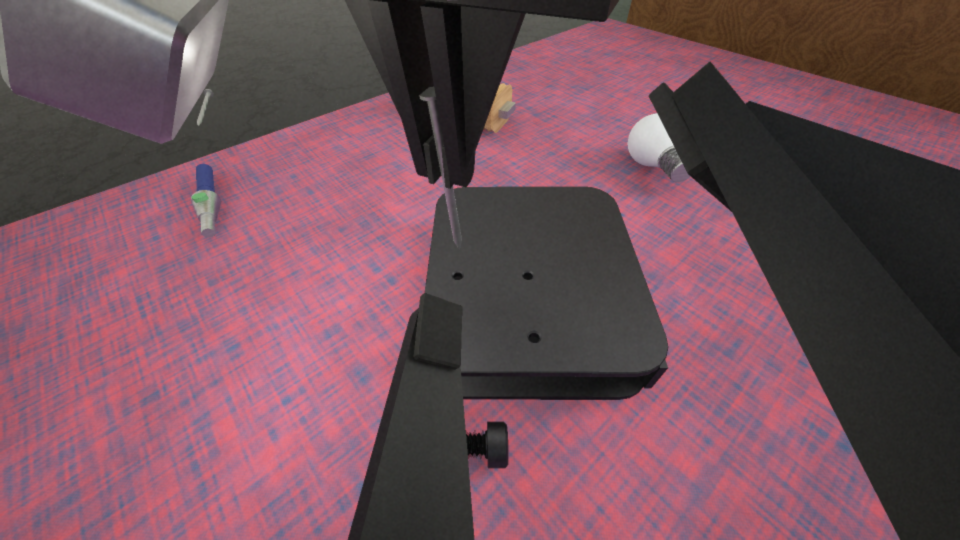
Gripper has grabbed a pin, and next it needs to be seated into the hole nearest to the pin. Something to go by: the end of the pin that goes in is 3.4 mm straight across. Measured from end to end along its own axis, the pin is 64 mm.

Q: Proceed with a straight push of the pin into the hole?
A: No. Swing the pin's top 4° to the right and 2° nearer to the camera, pivoting on its tip. Shift the pin 2 mm to the left and 2 mm nearer to the camera. Then push it straight in.
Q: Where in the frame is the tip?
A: [459, 249]
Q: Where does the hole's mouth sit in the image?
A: [457, 275]
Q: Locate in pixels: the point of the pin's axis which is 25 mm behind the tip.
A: [450, 200]
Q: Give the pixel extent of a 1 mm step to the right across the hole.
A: 2.2
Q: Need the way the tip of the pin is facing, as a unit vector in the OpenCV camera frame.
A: [0.09, 0.68, 0.73]
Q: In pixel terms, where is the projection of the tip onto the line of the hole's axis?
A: [455, 252]
